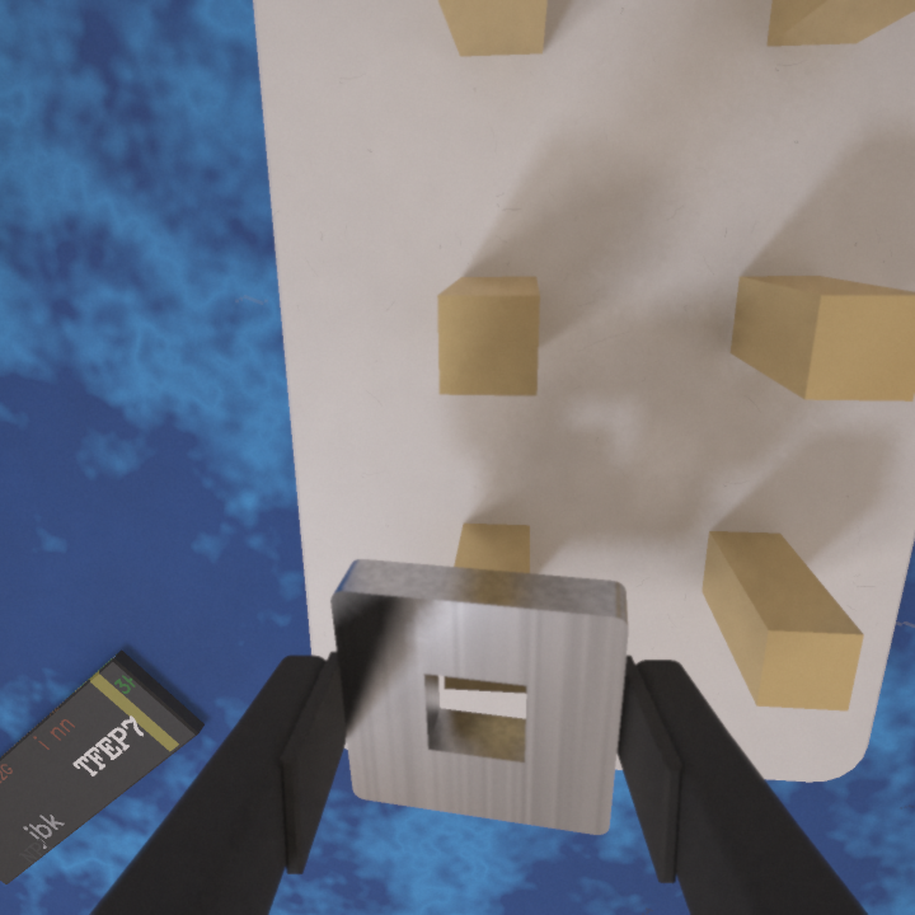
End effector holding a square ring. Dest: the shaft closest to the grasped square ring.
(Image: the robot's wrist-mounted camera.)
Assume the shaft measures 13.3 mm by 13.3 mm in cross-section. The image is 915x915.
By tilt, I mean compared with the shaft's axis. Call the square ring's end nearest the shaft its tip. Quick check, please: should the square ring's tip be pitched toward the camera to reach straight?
No
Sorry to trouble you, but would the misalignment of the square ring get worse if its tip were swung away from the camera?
No
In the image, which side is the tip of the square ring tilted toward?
Right
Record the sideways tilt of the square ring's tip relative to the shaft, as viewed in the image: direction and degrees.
Right, 5°
